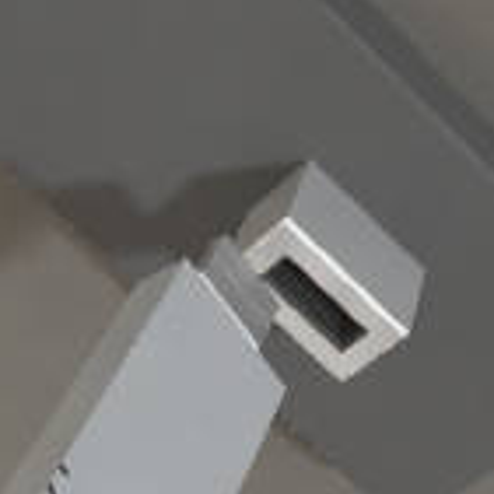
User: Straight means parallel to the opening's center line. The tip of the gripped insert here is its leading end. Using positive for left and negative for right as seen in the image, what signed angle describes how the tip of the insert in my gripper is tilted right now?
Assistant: -3°
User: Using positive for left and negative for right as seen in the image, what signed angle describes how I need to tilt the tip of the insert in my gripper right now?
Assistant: 3°
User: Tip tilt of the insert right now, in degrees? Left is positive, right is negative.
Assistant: -3°
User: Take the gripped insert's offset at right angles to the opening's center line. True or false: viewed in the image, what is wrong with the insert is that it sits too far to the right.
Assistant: False
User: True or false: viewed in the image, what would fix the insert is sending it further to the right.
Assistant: True
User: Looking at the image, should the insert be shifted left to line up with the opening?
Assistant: No
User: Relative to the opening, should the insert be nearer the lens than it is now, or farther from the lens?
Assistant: Farther
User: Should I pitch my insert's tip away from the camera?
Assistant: Yes.
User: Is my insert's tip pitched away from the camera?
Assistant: No.
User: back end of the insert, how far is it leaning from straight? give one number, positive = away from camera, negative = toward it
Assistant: +2°
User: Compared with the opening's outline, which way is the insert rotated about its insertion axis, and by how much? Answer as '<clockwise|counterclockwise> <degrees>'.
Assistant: clockwise 10
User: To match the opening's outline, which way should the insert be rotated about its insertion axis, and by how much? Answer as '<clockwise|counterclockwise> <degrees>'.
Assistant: counterclockwise 10
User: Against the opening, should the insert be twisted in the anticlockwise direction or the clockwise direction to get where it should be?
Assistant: anticlockwise
